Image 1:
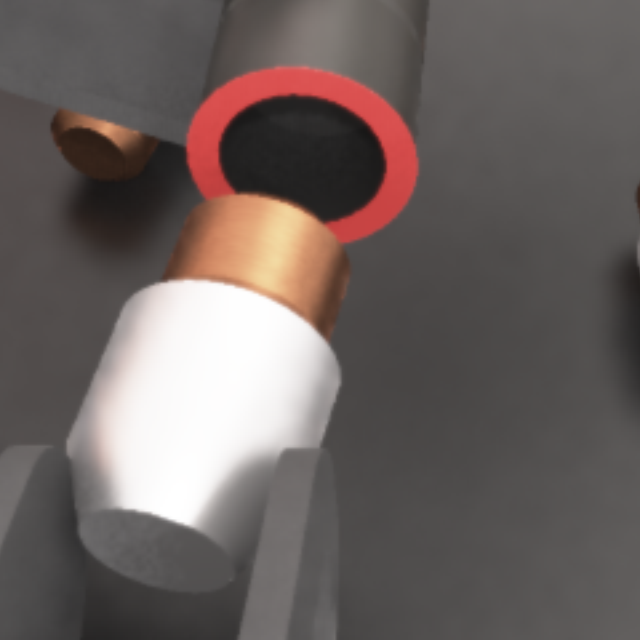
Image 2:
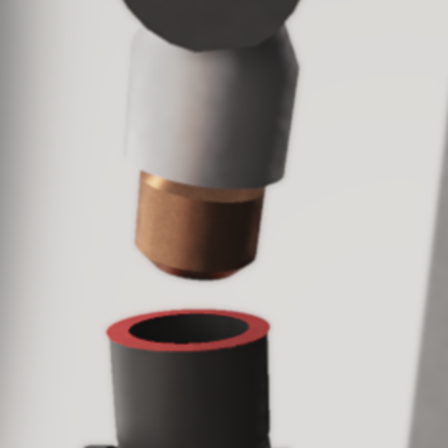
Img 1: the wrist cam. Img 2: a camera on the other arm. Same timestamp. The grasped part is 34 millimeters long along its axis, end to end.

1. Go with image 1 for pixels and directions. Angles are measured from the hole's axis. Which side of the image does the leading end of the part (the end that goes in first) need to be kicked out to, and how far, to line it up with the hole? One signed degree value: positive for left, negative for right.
8°
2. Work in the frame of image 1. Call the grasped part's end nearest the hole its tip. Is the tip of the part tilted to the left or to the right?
The tip is tilted to the right.
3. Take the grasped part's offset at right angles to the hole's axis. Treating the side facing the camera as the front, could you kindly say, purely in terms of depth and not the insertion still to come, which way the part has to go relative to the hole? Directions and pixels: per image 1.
Toward the front
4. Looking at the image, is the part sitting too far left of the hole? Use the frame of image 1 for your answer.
Yes
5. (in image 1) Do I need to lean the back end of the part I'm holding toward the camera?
Yes.
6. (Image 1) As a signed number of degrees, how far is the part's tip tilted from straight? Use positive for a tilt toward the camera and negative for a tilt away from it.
+11°
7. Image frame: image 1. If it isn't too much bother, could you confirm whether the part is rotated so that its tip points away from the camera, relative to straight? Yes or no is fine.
No
